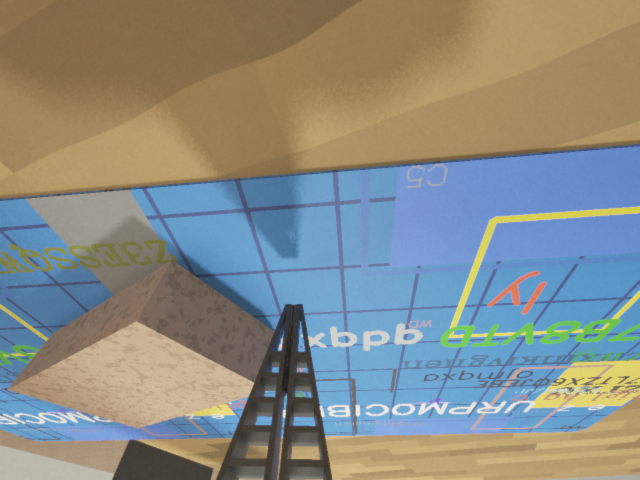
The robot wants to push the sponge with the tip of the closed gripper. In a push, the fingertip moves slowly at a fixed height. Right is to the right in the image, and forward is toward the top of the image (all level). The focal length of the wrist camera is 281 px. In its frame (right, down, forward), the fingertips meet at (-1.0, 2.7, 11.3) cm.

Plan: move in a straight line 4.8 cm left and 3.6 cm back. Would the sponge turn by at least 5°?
No
